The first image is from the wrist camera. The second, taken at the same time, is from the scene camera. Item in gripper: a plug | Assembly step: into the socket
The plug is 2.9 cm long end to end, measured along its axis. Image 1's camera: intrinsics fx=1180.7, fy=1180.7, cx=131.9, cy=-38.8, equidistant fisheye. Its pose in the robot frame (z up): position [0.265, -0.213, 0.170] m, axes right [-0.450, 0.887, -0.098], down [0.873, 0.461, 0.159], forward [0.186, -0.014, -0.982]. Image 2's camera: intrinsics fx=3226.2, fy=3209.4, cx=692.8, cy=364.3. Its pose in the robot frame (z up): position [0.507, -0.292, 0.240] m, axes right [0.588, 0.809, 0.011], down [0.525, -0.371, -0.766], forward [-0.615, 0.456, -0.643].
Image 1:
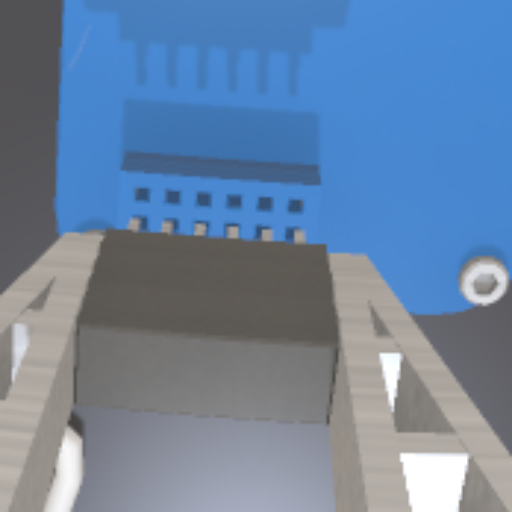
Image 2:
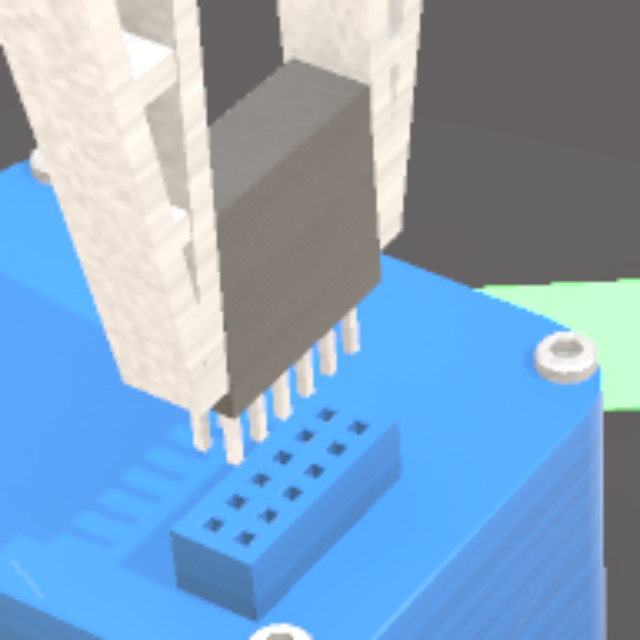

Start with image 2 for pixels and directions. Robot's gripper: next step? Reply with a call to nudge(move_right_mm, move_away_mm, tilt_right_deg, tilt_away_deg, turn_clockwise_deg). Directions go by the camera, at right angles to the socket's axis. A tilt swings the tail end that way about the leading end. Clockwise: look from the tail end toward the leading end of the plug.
nudge(0.1, -0.1, 0, 0, 0)
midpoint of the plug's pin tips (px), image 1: [215, 245]
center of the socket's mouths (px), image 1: [217, 215]
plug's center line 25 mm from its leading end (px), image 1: [206, 355]
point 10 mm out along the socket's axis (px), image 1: [214, 249]
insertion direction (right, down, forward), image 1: [0.10, -0.16, 0.98]
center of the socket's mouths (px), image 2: [286, 473]
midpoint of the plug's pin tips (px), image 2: [278, 397]
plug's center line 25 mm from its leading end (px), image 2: [257, 172]
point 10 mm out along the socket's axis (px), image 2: [278, 390]
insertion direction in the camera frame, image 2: [-0.01, 0.77, 0.64]
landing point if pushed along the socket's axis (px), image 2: [285, 472]
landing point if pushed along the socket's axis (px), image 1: [218, 214]
